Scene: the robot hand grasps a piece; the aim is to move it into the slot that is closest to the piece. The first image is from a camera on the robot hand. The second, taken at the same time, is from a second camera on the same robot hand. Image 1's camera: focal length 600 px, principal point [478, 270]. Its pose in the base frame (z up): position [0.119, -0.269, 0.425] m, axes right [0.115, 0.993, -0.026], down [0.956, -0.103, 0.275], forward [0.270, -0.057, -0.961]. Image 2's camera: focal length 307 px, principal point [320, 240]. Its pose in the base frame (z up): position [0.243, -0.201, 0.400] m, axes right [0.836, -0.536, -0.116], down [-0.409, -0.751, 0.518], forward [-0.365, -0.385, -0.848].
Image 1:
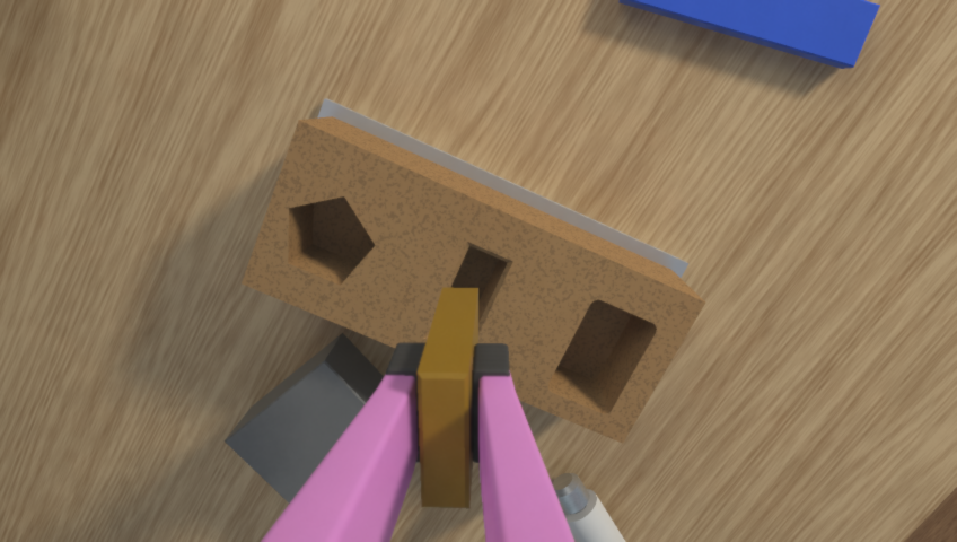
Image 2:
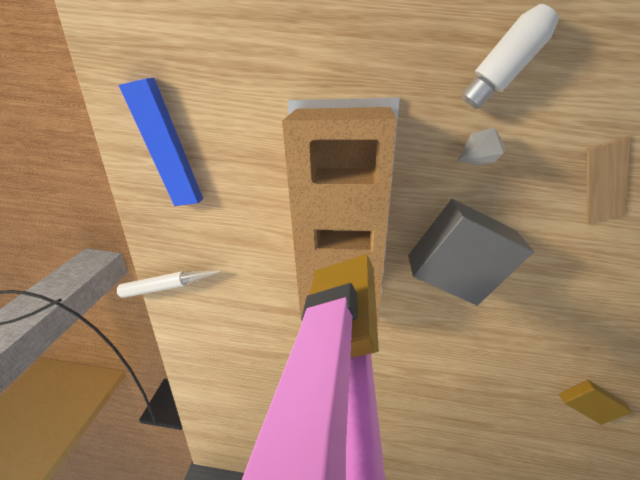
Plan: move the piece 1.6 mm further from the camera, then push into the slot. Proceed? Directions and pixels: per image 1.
Not yet. That move goes the wrong way. Roll the piece 24.1° clockwise, as seen from its back end. Move the piece 1.6 mm nearer to the camera. Then guide it straight in.
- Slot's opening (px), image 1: [467, 300]
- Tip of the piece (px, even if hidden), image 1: [461, 337]
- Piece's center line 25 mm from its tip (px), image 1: [455, 375]
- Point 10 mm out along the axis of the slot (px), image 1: [466, 310]
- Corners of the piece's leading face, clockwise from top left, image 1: [445, 289], [475, 289], [475, 383], [447, 382]
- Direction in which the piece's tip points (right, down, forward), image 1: [0.03, -0.28, 0.96]
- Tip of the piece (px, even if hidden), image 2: [343, 268]
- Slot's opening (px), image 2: [343, 241]
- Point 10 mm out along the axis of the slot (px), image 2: [342, 249]
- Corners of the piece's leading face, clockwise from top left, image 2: [316, 270], [365, 254], [371, 266], [323, 281]
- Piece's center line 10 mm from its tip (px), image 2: [342, 279]
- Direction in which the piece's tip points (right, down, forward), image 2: [0.11, -0.52, 0.85]
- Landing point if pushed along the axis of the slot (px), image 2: [346, 241]
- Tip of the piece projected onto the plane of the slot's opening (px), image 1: [465, 304]
